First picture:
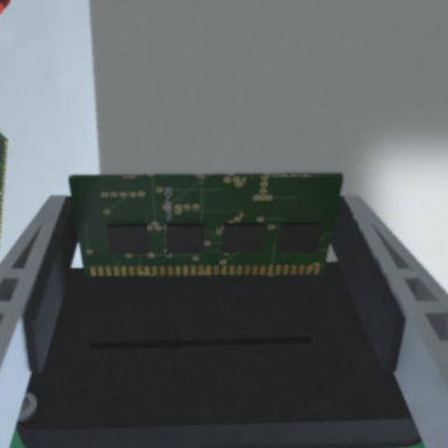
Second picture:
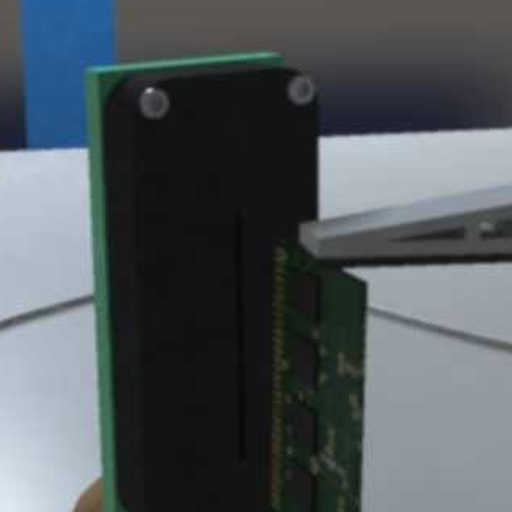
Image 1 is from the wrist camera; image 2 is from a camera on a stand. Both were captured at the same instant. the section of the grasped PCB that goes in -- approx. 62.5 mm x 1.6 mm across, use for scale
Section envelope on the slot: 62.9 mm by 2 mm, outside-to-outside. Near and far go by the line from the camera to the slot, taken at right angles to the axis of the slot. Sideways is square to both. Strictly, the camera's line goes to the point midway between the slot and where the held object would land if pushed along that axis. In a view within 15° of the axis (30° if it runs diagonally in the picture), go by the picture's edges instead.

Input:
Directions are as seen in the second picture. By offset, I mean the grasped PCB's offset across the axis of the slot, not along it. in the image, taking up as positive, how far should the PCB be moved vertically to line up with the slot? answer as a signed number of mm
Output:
+2.8 mm

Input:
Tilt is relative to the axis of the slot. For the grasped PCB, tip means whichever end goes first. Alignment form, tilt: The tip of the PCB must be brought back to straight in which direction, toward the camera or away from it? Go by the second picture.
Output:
The tip must be brought back 2° toward the camera.

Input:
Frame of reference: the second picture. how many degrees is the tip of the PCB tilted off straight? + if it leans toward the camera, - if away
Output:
-2°

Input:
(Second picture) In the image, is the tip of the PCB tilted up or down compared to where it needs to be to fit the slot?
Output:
up

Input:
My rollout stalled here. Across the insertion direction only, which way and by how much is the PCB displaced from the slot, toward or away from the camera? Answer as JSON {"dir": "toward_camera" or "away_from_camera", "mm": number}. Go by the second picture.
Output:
{"dir": "toward_camera", "mm": 4.0}

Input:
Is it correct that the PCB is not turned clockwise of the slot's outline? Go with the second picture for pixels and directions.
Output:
No

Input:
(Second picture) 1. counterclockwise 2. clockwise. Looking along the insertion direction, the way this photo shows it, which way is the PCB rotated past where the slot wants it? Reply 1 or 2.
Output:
2

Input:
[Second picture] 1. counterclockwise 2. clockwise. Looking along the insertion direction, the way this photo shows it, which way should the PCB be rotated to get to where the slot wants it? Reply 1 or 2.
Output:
1
